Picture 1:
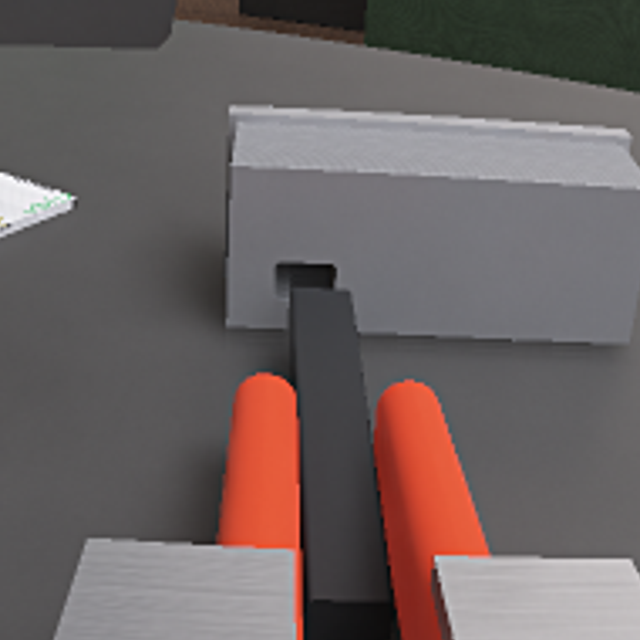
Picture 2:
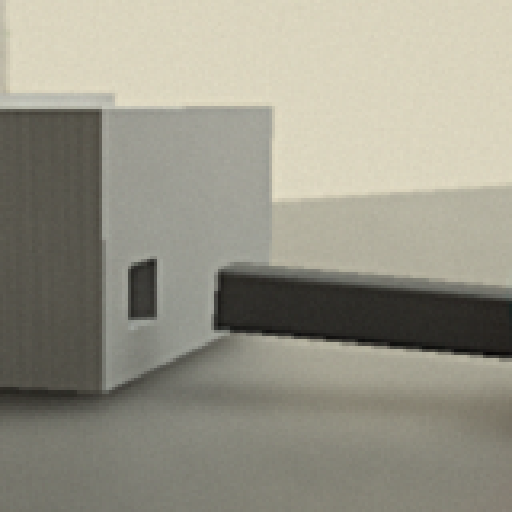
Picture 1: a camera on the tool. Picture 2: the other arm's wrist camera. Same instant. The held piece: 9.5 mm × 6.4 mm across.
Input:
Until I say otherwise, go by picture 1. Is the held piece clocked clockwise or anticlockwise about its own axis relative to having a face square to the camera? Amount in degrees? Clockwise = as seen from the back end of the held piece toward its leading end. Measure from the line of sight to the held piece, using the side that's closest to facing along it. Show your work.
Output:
Across its leading end, its midline runs from (289, 305) to (350, 308)
Square to the camera, that would run from (289, 309) to (350, 303)
So it's rolled about 9° clockwise
Answer: clockwise, 9 degrees
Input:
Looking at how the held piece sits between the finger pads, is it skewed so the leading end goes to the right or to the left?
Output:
left
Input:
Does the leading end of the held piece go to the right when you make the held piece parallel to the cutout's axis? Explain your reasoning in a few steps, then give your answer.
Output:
Leading end at (319, 306)
50 mm back along its center line: (339, 515)
If it were straight, that would be at (326, 494)
The difference has a component of 12.6 px to the right
At about 8.49 px/mm, that's 12.6 / 8.49 = 1.5 mm
Its back end leans asin(1.5 / 50) = 2° that way, so its leading end points to the left
Answer: yes
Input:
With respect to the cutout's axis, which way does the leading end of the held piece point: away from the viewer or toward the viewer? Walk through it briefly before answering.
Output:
If it were straight, the held piece would be seen about 26° from end-on
It's seen about 30° from end-on
Its back end leans 30 - 26 = 4° away from the viewer, so its leading end points toward the viewer
Answer: toward
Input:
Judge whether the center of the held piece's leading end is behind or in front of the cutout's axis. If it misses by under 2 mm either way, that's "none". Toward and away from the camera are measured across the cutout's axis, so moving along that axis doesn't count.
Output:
none
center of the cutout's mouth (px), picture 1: (305, 282)
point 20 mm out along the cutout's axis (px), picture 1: (305, 340)
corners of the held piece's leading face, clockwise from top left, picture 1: (290, 287), (352, 289), (348, 325), (287, 323)
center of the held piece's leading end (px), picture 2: (225, 295)
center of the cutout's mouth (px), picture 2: (143, 293)
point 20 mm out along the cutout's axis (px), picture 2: (332, 300)
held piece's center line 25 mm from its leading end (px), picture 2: (468, 318)
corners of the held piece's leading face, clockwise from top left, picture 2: (216, 268), (237, 261), (233, 320), (212, 331)
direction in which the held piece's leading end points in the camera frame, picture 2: [-0.96, -0.11, 0.27]
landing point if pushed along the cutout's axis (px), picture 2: (149, 292)
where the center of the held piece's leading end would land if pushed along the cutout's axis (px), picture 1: (318, 284)
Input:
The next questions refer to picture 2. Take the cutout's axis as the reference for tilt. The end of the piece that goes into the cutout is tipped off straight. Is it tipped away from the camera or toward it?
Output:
toward
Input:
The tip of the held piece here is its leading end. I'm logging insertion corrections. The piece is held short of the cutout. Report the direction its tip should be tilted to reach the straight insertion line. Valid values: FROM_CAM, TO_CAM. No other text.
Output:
FROM_CAM
